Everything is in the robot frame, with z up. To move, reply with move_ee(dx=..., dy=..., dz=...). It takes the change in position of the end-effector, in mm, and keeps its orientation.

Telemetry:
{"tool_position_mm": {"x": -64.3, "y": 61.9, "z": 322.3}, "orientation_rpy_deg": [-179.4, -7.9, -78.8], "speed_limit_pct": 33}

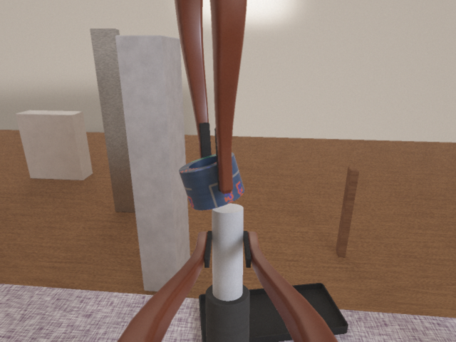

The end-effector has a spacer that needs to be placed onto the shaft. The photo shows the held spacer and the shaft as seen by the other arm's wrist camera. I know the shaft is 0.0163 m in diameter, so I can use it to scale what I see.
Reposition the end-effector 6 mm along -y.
move_ee(dx=0.0, dy=-6.0, dz=0.0)
